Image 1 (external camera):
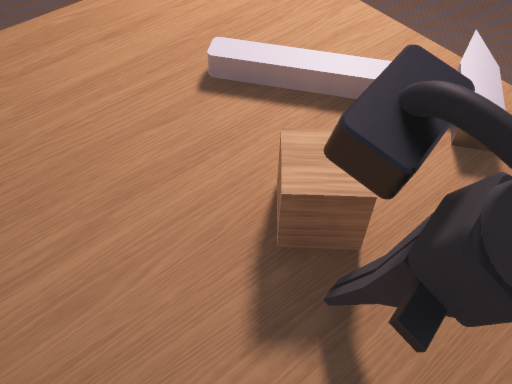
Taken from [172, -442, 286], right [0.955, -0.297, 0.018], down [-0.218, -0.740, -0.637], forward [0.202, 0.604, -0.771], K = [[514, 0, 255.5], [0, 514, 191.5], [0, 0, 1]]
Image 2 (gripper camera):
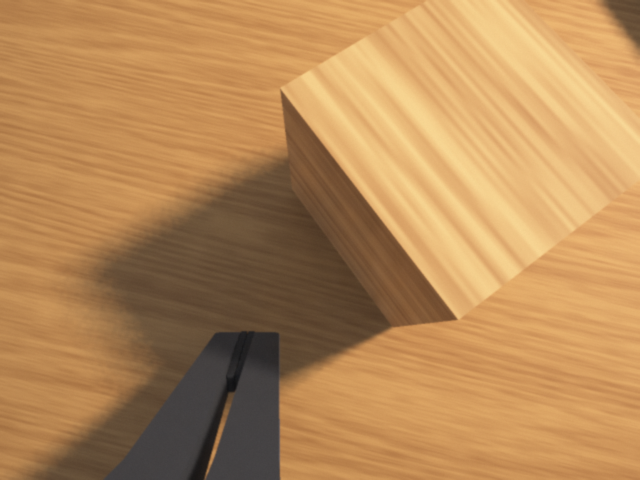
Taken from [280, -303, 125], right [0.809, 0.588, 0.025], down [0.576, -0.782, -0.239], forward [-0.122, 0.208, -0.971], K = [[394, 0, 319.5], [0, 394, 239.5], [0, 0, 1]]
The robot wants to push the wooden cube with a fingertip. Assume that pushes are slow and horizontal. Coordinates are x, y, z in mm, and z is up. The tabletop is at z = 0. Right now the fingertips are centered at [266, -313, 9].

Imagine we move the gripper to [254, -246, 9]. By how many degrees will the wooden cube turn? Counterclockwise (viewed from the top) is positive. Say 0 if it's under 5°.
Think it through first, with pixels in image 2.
The push goes from [248, 338] to [349, 142].
In image 2, it goes mostly up.
The center of mass is at [432, 176]. Projected to the push's height, it's at [414, 200].
The push's line passes left of the center of mass.
Pushing up, left of the center of mass, turns it clockwise.
Answer: -32
